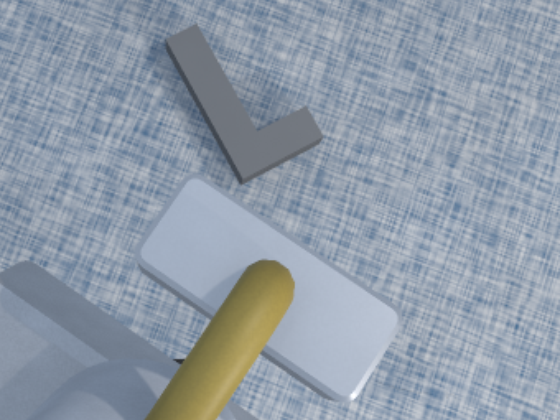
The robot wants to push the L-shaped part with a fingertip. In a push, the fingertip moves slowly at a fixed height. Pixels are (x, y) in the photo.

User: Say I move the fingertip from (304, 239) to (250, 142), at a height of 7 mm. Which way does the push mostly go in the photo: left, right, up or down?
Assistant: up

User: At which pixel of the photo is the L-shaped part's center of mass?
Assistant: (236, 113)

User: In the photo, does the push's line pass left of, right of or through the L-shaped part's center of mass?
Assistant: Through it

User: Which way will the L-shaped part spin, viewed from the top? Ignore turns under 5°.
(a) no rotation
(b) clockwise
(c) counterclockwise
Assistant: a
